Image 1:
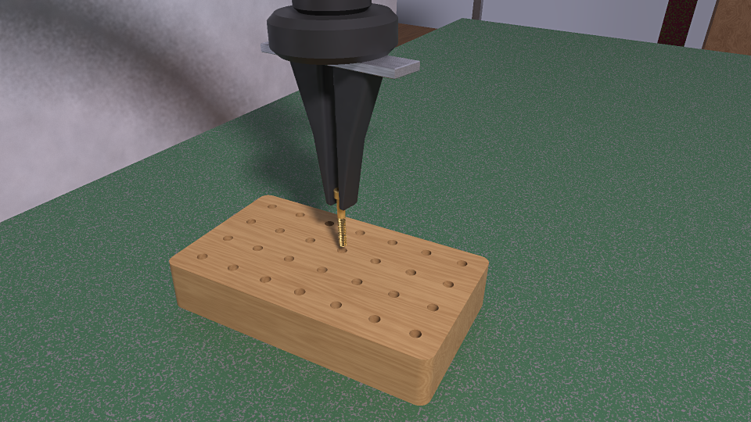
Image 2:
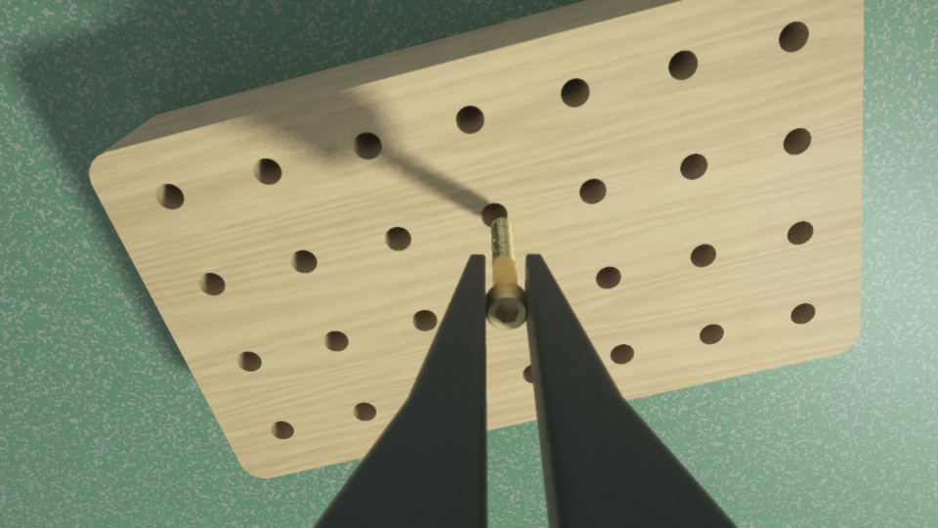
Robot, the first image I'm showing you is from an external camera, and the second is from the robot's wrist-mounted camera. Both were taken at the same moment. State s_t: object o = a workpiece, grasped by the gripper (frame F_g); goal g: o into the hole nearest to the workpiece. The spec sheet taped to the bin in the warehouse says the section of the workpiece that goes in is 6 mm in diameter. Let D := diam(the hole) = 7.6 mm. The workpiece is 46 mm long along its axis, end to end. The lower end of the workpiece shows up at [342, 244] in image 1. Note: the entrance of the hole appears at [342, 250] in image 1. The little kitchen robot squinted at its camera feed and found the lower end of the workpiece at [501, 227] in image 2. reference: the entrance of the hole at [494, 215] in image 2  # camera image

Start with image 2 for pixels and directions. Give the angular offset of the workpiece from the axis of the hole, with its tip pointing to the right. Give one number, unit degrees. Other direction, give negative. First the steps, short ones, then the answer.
Tip at [501, 227]
30 mm back along its center line: [504, 279]
If it were straight, that would be at [511, 278]
The difference has a component of 6.4 px to the left
At about 4.26 px/mm, that's 6.4 / 4.26 = 1.5 mm
Its rear end leans asin(1.5 / 30) = 3° that way, so its tip points to the right
So: 3
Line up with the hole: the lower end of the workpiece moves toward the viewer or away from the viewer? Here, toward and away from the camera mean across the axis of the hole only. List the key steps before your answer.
Image 2: tip at [501, 227], hole at [494, 215]
Image 1: tip at [342, 244], hole at [342, 250]
Let g be the gap along the axis, d the offset away from image 2's camera, and s the offset to the right in image 2
s ≈ 1.4 mm
In image 2 it looks 3.5 mm out along the axis: 0.4 g + 0.92 d - 0.01 s = 3.5
In image 1 it looks 4.2 mm out along the axis: 0.83 g - 0.47 d - 0.32 s = 4.2
Solving: g = 6.2 mm, d = 1.1 mm
So: toward
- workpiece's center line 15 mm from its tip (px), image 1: [341, 227]
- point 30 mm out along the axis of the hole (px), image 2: [502, 263]
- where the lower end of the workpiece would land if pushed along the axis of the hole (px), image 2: [500, 218]
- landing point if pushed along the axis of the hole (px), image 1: [342, 251]
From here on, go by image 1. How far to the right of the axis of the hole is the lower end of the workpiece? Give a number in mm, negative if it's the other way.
0.6
